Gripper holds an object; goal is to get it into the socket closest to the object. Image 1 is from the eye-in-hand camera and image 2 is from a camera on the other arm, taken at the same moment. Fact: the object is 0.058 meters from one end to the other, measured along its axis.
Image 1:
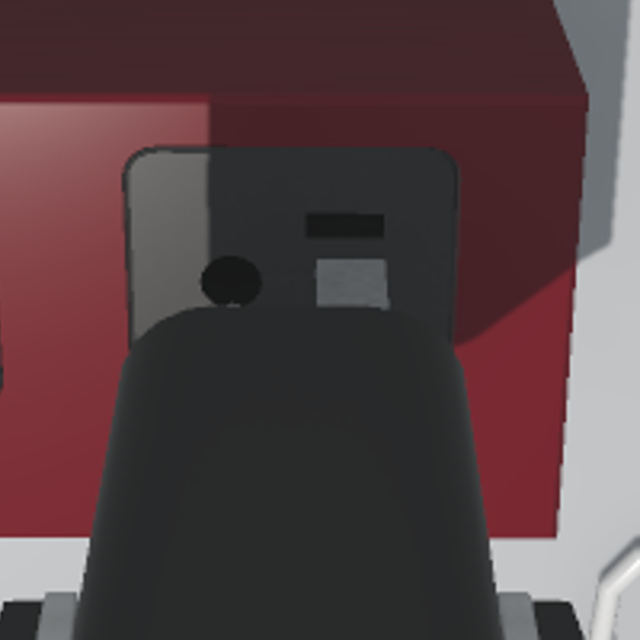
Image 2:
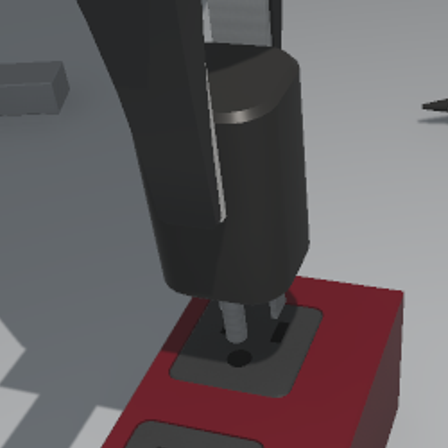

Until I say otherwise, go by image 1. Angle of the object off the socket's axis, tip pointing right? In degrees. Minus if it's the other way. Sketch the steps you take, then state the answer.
Tip at x=294, y=322
30 mm back along its center line: x=290, y=563
If it were straight, that would be at x=293, y=563
The difference has a component of 3.0 px left
At about 13.31 px/mm, that's 3.0 / 13.31 = 0.2 mm
Its back end leans asin(0.2 / 30) = 0° that way
Answer: 0
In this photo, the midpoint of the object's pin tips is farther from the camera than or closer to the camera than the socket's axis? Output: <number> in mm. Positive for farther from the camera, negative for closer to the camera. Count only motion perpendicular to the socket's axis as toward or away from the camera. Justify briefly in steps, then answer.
Image 1: tip at x=294, y=322, socket at x=291, y=282
Image 2: tip at x=246, y=321, socket at x=247, y=342
Let g be the gap along the axis, d the offset away from image 1's camera, and s the offset to the right in image 1
s ≈ 0.3 mm
In image 1 it looks 3.6 mm out along the axis: 0.56 g + 0.83 d = 3.6
In image 2 it looks 4.8 mm out along the axis: 0.75 g - 0.28 d + 0.6 s = 4.8
Solving: g = 6.2 mm, d = 0.1 mm
Answer: 0.1
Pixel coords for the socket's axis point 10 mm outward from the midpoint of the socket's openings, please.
x=291, y=346
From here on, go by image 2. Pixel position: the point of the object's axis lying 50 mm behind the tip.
x=218, y=117
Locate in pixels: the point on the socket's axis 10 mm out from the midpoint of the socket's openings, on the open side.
x=243, y=309
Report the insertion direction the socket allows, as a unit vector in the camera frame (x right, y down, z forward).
[0.07, 0.67, 0.74]
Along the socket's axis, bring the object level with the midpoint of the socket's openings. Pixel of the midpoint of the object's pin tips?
x=248, y=341
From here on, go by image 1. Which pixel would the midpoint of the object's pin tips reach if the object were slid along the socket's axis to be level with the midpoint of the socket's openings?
x=294, y=283
